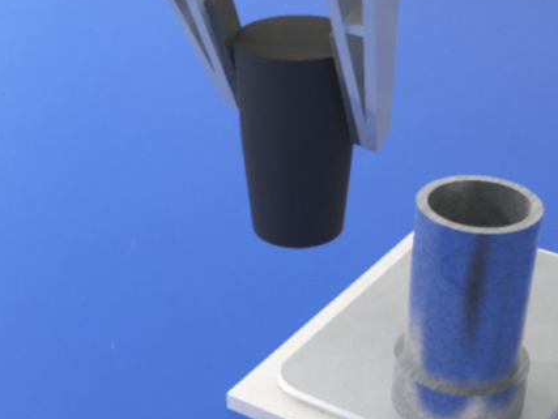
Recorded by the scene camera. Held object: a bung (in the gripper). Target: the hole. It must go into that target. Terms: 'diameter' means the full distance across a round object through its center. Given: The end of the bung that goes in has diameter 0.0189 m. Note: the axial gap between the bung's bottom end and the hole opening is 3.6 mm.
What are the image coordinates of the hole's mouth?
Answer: (479, 203)
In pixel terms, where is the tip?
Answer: (298, 224)
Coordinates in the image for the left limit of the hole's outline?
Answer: (427, 199)
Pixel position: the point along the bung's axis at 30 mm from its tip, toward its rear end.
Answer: (297, 62)
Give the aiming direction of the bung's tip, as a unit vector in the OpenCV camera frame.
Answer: [0.02, 0.84, 0.55]
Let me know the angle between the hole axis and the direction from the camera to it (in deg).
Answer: 63°
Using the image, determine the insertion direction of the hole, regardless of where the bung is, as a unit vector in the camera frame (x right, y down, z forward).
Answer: [0.00, 0.85, 0.52]
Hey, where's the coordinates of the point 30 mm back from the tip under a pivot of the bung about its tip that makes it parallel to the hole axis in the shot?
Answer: (300, 60)
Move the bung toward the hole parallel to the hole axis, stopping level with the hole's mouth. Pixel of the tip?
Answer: (297, 242)
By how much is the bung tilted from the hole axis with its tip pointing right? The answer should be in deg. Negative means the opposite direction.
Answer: 1
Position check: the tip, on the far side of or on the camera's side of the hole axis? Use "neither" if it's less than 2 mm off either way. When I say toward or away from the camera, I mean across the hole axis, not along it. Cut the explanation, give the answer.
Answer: camera's side
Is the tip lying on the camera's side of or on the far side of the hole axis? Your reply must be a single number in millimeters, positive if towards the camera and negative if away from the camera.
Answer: 19.4
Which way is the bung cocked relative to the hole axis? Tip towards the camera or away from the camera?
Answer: away
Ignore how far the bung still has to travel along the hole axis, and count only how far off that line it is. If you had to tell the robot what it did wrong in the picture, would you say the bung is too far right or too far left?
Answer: I'd say it's too far left.
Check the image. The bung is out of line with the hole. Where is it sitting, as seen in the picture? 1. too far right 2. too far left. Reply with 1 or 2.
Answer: 2
